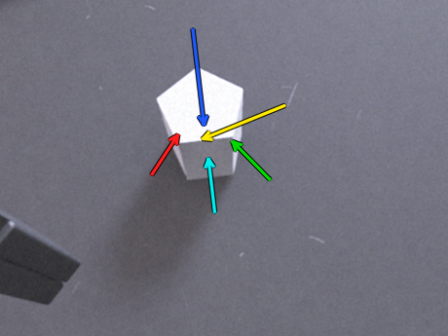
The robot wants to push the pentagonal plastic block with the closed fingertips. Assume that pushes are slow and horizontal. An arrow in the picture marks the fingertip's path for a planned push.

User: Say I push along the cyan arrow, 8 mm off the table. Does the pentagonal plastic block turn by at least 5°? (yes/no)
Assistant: no

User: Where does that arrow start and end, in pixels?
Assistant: From [214, 212] to [208, 158]
